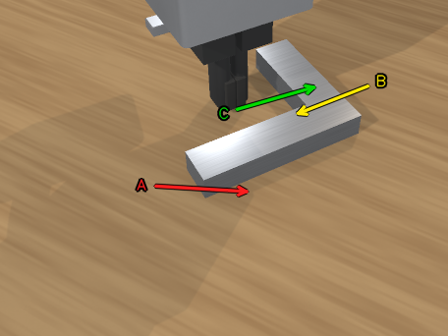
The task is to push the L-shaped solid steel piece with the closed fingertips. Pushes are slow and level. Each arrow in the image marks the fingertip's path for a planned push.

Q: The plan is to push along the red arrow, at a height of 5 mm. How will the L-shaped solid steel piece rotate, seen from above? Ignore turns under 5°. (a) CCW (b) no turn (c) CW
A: a
